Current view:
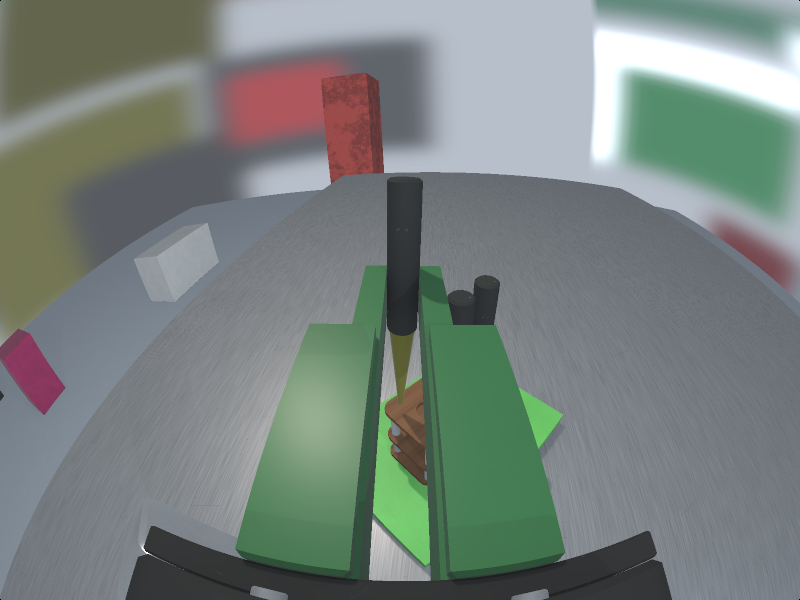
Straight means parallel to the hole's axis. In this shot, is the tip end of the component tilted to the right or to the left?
It's tilted to the left.
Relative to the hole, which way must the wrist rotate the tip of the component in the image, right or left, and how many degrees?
Right, 3 degrees
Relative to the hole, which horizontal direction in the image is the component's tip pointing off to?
Left
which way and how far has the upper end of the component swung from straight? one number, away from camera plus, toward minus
+5°
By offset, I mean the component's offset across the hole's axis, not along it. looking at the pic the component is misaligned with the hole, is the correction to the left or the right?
to the right
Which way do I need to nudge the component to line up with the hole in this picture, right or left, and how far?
Right, 14.1 mm
